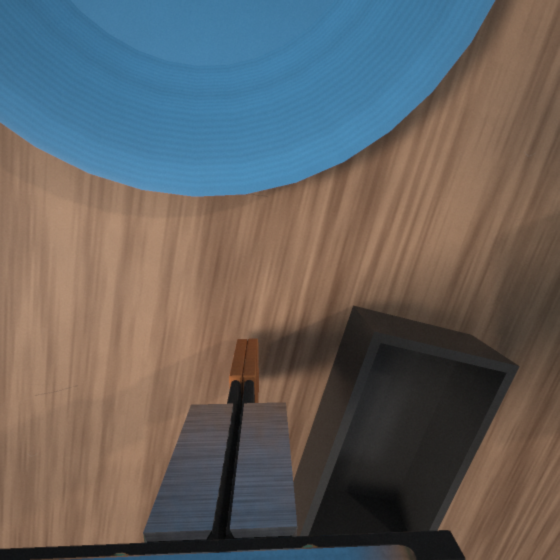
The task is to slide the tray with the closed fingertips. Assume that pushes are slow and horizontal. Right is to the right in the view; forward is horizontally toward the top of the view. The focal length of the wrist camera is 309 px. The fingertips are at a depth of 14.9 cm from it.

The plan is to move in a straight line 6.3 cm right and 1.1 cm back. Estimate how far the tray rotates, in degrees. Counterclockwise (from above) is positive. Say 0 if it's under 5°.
-16

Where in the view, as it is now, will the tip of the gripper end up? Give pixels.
(375, 380)

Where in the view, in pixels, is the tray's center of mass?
(384, 428)

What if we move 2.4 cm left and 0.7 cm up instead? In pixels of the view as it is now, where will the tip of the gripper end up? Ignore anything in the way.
(193, 372)
